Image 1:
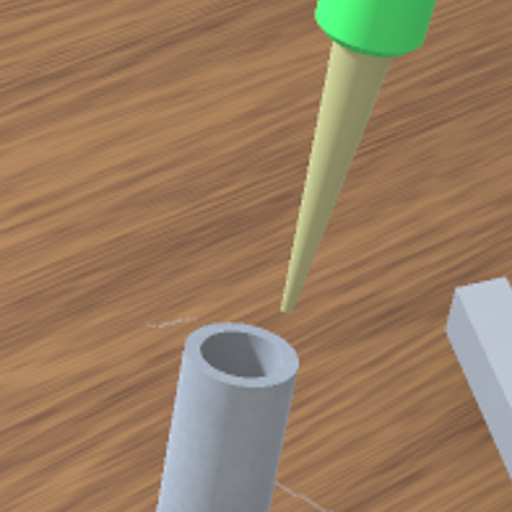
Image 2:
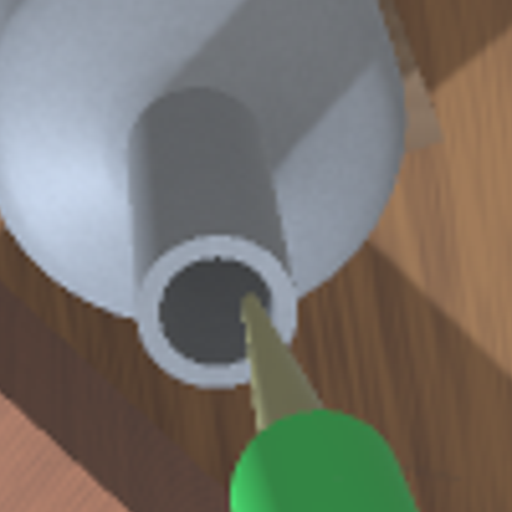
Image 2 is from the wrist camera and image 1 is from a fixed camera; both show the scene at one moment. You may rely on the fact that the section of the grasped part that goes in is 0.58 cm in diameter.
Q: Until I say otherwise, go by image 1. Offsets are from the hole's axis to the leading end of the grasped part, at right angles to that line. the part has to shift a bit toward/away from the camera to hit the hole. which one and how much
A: toward, 0.8 mm

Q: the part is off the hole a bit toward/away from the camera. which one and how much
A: away, 0.8 mm

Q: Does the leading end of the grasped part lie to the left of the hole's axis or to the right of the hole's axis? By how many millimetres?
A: right, 3.5 mm

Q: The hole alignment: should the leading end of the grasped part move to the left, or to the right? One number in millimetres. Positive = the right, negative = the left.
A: -3.5
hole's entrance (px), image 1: (241, 354)
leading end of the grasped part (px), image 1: (286, 310)
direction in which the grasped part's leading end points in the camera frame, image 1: [-0.17, 0.83, 0.53]
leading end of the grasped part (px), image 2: (250, 302)
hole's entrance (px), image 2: (216, 312)
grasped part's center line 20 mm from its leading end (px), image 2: (290, 417)
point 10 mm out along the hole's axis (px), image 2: (224, 372)
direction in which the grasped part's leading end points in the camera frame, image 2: [-0.07, -0.13, 0.99]
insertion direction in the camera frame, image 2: [-0.02, -0.19, 0.98]
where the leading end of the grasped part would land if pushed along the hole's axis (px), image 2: (245, 271)
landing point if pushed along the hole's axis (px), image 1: (277, 356)

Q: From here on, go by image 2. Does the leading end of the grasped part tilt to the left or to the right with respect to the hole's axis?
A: left

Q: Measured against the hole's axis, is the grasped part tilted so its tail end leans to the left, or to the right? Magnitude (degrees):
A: right, 4 degrees

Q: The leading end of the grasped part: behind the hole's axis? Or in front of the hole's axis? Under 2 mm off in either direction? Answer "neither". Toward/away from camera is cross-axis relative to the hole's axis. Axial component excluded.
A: in front

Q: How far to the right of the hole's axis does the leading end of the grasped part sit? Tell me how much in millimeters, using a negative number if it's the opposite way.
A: 2.4
